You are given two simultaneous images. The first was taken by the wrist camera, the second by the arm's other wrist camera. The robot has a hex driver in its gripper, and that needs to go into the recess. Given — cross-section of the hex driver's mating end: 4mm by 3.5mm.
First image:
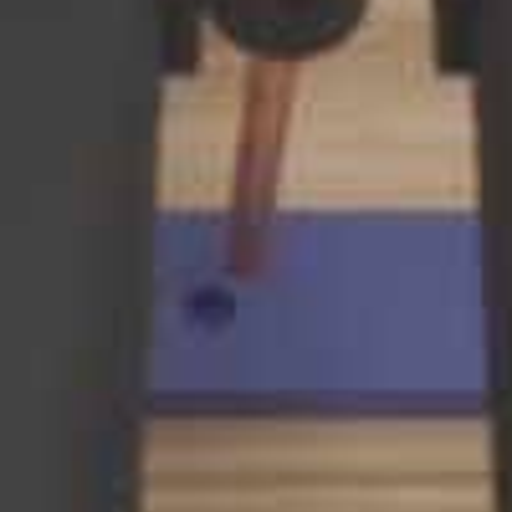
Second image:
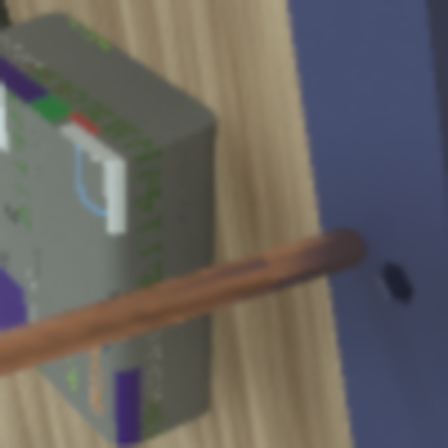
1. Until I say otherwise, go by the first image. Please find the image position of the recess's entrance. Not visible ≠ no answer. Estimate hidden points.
(210, 306)
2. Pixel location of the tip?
(244, 262)
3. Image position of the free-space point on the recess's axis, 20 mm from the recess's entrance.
(200, 211)
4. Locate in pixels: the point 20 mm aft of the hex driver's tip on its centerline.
(259, 154)
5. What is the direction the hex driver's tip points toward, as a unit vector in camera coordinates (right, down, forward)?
[-0.09, 0.64, 0.76]
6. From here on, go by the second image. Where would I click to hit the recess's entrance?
(393, 283)
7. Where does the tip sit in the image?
(355, 245)
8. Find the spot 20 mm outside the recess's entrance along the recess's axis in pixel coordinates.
(206, 365)
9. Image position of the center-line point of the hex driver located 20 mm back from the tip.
(163, 304)
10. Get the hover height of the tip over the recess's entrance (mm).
0.3
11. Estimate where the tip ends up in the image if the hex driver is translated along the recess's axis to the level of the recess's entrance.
(357, 244)
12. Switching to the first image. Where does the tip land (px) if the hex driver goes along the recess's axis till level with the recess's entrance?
(244, 263)
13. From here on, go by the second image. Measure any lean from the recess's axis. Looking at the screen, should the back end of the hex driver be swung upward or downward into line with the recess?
downward
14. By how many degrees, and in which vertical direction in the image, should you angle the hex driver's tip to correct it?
6° up
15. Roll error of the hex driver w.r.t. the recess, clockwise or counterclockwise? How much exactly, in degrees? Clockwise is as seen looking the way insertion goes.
Can't tell exactly from this view: somewhere between 18 deg clockwise and 11 deg counterclockwise. I'd look again from closer, or from another side.
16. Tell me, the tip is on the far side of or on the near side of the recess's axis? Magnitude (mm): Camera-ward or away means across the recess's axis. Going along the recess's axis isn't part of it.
2.2 mm to the far side
